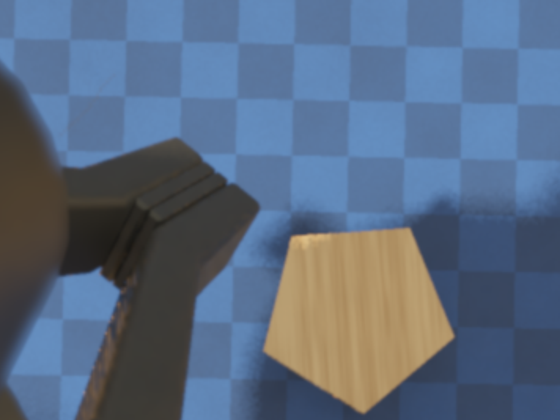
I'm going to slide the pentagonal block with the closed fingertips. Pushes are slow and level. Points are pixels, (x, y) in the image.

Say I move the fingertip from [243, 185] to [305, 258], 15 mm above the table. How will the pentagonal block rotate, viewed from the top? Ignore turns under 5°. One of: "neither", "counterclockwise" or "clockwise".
neither
